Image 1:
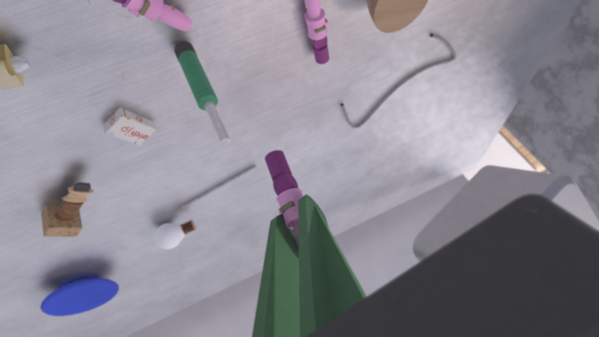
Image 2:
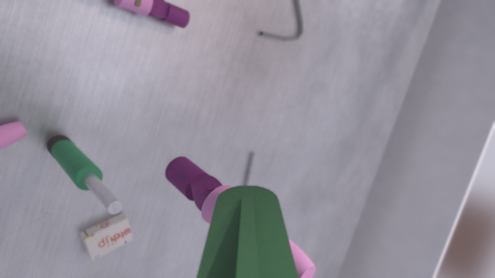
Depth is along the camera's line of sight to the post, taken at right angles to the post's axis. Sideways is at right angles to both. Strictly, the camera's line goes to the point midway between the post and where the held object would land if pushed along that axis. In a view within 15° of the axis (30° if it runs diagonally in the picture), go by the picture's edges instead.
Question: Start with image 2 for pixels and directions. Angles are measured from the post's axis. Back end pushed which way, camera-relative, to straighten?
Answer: Toward the camera.
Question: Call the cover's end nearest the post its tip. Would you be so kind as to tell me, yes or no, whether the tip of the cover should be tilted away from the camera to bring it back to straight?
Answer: Yes
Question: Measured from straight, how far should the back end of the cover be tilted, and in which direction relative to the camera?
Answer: 5°, toward the camera
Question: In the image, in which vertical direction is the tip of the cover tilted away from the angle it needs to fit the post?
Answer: Up
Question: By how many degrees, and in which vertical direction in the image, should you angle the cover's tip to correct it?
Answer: 4° down
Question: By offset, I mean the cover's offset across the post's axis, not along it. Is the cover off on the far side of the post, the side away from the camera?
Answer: Yes
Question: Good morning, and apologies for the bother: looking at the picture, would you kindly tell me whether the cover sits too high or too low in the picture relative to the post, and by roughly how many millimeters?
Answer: Too high, by 24.5 mm
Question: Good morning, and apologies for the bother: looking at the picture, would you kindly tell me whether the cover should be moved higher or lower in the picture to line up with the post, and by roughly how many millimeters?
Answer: Lower, by 24.5 mm
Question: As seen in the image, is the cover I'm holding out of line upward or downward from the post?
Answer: upward
